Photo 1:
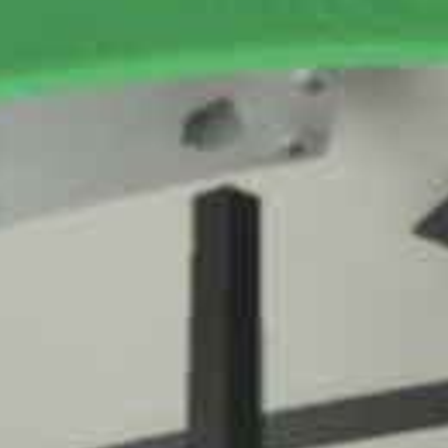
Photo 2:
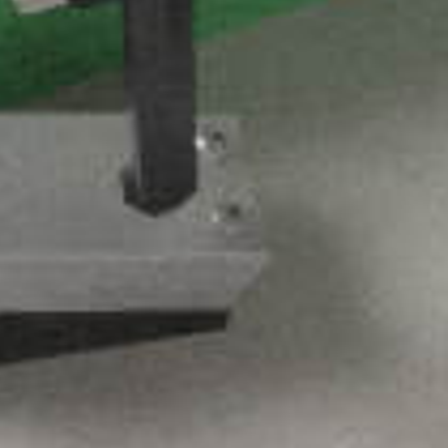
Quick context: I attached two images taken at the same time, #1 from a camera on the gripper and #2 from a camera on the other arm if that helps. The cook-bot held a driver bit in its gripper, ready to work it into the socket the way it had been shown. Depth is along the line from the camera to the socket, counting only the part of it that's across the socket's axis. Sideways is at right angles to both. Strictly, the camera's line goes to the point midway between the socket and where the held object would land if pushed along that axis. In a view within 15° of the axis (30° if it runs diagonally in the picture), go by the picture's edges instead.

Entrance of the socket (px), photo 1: (217, 124)
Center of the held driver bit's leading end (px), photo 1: (226, 204)
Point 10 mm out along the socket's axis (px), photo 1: (249, 186)
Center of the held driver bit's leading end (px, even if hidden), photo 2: (166, 185)
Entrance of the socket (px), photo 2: (150, 186)
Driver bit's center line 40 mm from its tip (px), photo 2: (158, 29)
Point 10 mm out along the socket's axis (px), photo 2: (175, 150)
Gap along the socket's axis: 8.6 mm
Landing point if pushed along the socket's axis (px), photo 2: (144, 215)
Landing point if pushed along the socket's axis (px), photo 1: (199, 152)

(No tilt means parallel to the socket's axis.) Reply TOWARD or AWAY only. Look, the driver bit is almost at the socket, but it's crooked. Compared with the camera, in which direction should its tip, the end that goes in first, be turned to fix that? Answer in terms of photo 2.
TOWARD

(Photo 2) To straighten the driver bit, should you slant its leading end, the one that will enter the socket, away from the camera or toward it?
toward

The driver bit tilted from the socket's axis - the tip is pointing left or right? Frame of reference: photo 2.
Right

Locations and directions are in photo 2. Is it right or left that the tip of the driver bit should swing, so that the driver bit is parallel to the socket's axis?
Left

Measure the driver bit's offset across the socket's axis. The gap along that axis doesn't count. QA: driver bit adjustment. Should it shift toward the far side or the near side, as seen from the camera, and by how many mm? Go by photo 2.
Far side, 4.5 mm

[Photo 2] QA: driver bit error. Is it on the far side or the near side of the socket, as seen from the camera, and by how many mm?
Near side, 4.5 mm
